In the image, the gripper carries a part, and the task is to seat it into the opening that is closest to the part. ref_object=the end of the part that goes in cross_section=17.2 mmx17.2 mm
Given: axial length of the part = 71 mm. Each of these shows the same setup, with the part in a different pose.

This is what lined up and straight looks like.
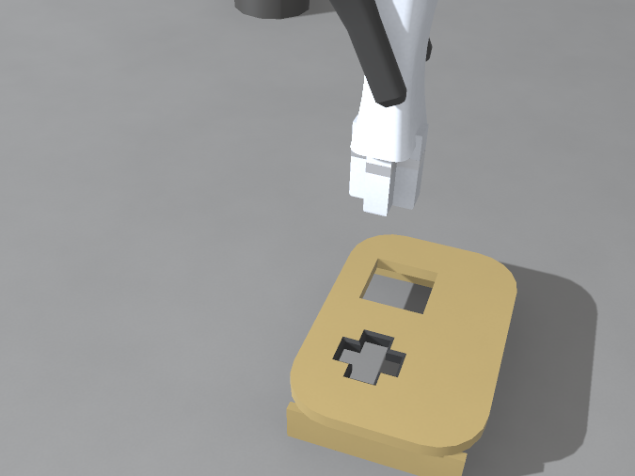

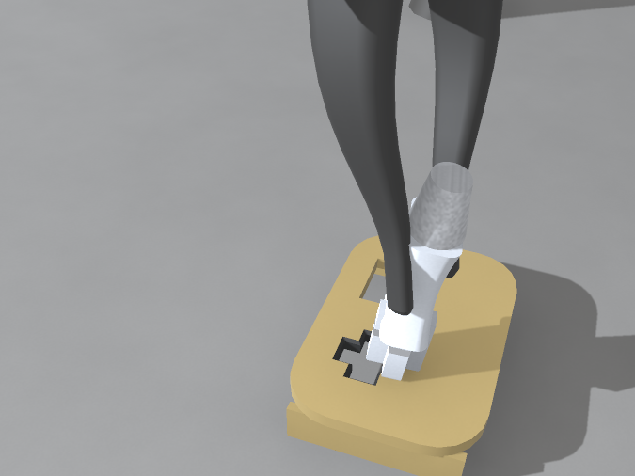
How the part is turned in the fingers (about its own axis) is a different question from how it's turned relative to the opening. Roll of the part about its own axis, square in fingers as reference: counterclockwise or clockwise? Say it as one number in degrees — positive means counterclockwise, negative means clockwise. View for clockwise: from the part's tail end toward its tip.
30
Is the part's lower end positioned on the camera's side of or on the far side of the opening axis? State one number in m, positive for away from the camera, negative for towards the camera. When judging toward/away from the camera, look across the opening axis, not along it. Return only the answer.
-0.001
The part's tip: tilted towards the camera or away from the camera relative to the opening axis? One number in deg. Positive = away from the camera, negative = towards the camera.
1
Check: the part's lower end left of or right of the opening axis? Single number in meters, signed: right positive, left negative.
0.008
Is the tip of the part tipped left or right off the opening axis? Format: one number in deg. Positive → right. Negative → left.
-7
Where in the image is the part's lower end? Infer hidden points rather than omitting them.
(393, 358)
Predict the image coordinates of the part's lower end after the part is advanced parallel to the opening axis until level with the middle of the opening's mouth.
(393, 361)
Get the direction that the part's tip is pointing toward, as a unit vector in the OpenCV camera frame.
[-0.17, 0.71, 0.69]

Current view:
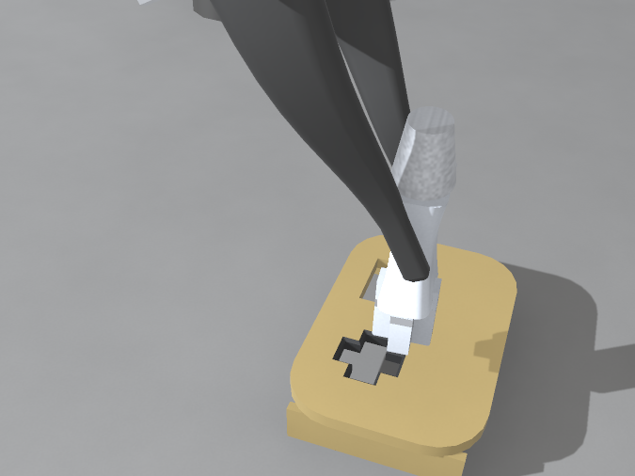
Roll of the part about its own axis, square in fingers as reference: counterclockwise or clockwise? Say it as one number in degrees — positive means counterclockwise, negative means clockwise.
-1
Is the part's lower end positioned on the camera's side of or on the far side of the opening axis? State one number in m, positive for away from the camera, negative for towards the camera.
-0.005
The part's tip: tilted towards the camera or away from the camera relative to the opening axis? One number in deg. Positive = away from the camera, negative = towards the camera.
0
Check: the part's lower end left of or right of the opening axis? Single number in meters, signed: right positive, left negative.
0.009
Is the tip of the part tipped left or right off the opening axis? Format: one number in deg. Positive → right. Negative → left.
0
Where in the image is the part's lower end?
(402, 333)
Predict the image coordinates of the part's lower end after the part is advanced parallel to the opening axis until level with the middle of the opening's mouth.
(397, 370)
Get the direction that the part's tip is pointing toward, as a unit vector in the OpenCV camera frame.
[-0.05, 0.74, 0.67]

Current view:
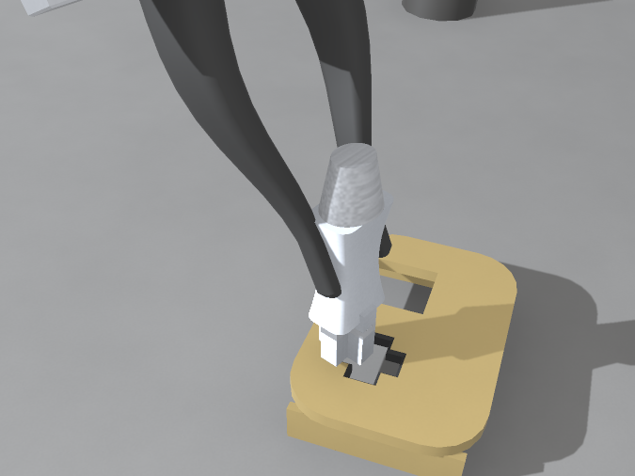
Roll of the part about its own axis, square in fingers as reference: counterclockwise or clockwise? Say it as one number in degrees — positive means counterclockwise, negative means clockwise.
0
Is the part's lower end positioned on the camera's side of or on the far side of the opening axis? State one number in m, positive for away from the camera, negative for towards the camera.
0.001
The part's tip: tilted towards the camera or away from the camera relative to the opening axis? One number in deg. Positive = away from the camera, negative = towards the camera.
0
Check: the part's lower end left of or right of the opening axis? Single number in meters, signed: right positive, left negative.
-0.008
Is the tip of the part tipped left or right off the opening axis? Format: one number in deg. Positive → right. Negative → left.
1
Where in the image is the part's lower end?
(345, 347)
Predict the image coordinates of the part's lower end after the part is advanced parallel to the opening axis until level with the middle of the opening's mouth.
(345, 351)
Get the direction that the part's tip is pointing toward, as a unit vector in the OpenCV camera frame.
[-0.04, 0.74, 0.67]

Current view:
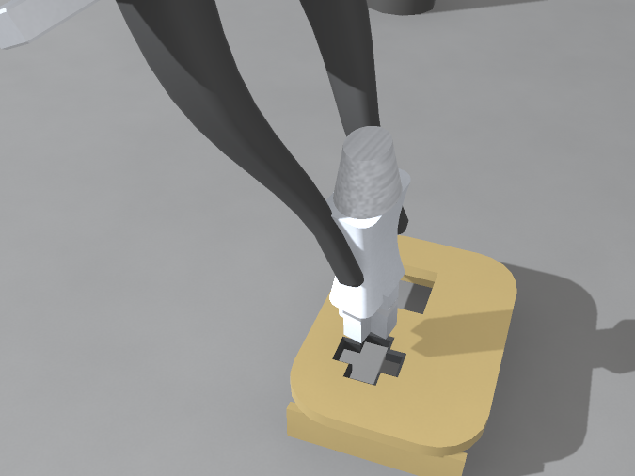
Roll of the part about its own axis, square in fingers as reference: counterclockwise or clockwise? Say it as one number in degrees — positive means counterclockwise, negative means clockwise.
0
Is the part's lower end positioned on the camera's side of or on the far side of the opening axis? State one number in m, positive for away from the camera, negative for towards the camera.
0.004
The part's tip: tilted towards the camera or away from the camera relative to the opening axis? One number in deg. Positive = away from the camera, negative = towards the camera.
9
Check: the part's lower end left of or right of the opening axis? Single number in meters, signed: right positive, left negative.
-0.002
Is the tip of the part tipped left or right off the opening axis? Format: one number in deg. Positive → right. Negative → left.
3
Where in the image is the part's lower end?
(367, 321)
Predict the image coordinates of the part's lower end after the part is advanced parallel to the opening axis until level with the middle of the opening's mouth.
(365, 347)
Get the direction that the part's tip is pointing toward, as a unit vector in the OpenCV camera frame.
[0.01, 0.63, 0.78]

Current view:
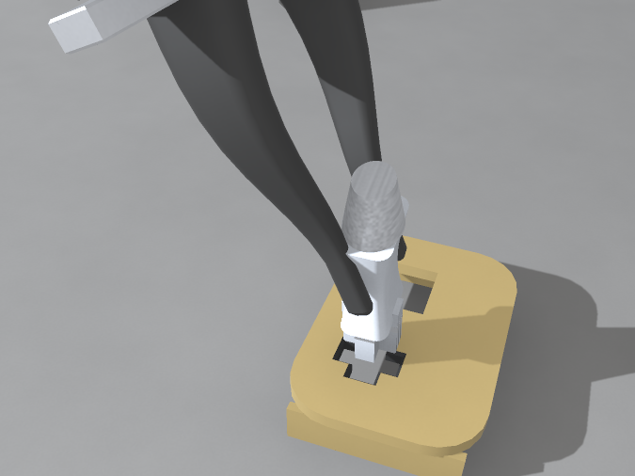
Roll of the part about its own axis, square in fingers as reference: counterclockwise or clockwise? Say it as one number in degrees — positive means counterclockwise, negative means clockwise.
6
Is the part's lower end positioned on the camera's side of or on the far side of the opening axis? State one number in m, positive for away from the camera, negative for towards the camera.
0.004
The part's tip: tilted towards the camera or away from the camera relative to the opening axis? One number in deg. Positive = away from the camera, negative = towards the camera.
11
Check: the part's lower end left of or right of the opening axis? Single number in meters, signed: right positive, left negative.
0.000
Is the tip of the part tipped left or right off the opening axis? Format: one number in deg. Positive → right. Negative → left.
3
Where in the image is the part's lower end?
(372, 339)
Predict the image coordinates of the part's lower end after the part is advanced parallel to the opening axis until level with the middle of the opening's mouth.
(371, 347)
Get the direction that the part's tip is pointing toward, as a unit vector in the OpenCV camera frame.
[0.01, 0.61, 0.80]

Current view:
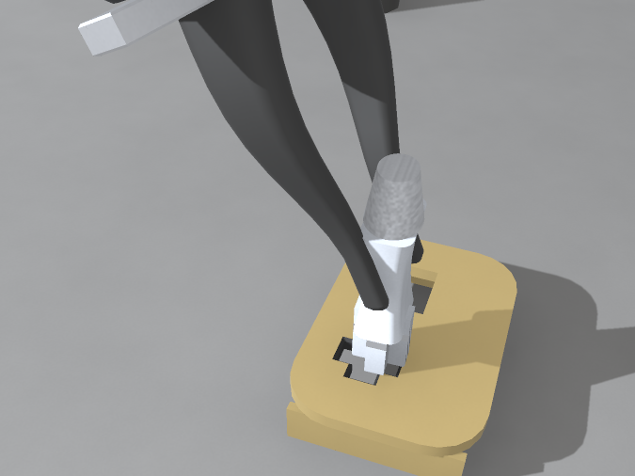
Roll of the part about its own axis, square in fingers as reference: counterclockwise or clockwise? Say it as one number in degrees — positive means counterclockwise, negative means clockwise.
12
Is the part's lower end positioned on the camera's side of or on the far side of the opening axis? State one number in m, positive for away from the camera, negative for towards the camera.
0.001
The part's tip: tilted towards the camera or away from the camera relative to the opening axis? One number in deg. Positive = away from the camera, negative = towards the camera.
1
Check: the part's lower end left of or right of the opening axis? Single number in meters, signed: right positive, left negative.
0.003
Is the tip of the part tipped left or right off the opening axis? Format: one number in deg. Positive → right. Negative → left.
0
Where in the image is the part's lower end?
(380, 354)
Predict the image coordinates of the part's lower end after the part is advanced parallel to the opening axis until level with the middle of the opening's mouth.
(380, 354)
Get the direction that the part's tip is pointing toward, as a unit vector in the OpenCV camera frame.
[-0.04, 0.73, 0.68]

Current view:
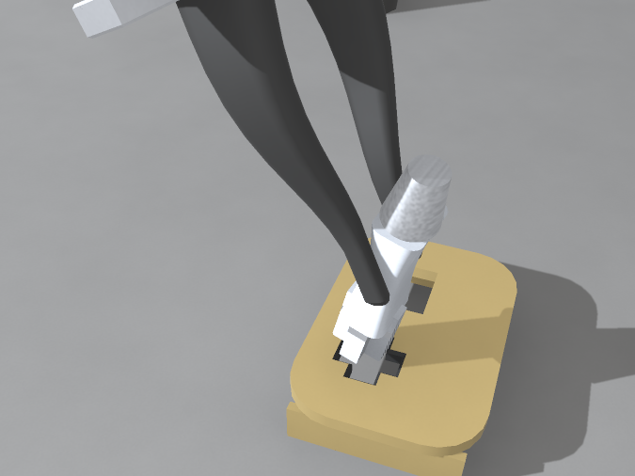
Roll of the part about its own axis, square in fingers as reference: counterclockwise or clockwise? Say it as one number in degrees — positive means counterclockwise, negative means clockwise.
0
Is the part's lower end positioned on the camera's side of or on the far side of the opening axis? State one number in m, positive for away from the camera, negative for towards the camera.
0.001
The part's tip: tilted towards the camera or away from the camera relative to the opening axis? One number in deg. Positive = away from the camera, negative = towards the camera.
5
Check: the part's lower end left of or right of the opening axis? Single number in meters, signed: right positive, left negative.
-0.003
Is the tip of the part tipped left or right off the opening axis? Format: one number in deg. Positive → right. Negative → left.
-11
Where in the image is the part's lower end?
(360, 342)
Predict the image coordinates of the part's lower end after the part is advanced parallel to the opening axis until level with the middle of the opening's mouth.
(359, 352)
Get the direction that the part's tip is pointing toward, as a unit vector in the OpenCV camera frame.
[-0.23, 0.65, 0.72]
